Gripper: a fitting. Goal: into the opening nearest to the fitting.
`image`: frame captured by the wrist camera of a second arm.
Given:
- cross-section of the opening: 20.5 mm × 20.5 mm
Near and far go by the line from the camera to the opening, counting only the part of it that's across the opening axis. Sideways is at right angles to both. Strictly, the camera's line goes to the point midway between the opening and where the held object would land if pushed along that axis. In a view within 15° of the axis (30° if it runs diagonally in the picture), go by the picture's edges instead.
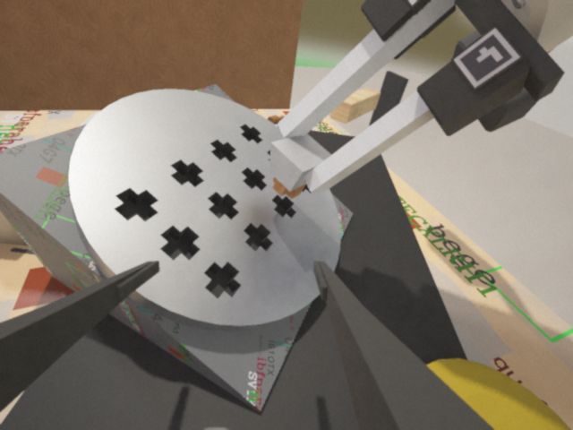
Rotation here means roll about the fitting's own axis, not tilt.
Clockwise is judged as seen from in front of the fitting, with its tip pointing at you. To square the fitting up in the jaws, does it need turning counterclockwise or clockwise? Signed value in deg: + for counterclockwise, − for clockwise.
13
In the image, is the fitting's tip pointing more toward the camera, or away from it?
Away
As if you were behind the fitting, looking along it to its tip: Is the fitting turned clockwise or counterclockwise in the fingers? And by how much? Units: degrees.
13° counterclockwise
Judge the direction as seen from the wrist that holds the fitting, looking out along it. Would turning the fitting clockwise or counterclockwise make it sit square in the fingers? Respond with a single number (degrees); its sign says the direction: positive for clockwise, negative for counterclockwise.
13
